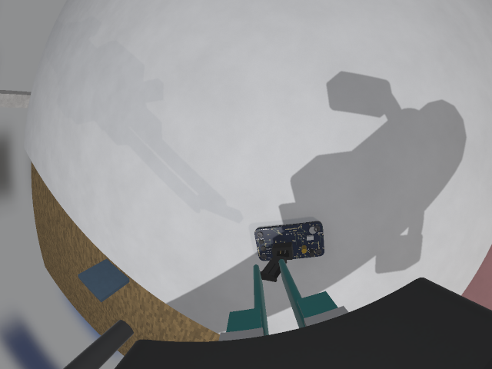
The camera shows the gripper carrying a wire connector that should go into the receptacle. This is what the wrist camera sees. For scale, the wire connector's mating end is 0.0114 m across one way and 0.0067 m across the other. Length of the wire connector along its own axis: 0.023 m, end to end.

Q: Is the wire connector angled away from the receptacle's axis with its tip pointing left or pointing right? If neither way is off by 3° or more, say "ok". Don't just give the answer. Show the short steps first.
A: Tip at (280, 258)
20 mm back along its center line: (269, 275)
If it were straight, that would be at (277, 272)
The difference has a component of 7.4 px left
At about 1.34 px/mm, that's 7.4 / 1.34 = 5.5 mm
Its rear end leans asin(5.5 / 20) = 16° that way, so its tip points right
So: Right
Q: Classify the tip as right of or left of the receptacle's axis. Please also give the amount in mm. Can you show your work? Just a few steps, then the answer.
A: Tip at (280, 258), receptacle at (282, 254)
Gap along the axis ≈ 13.8 mm
Pushed straight in, it lands at (282, 251)
Its miss has a component of 0.9 px left
Scale that way ≈ 1.12 px/mm
Offset = 0.9 / 1.12 = 0.8 mm
So: Left, 0.8 mm
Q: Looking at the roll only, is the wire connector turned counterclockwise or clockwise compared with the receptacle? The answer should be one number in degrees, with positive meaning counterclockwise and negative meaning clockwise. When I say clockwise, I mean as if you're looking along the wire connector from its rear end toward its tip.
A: +3
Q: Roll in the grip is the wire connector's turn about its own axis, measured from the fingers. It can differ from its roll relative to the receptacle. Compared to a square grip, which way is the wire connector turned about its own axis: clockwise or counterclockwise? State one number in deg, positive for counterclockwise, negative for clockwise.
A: +7
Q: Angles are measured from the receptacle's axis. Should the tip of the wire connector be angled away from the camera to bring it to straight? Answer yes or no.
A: yes
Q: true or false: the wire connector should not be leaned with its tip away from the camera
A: false
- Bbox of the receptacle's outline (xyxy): [275, 250, 289, 257]
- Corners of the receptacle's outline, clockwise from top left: (275, 251), (288, 250), (289, 256), (276, 257)
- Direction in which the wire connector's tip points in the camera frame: [0.53, -0.37, 0.77]
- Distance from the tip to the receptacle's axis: 2.9 mm
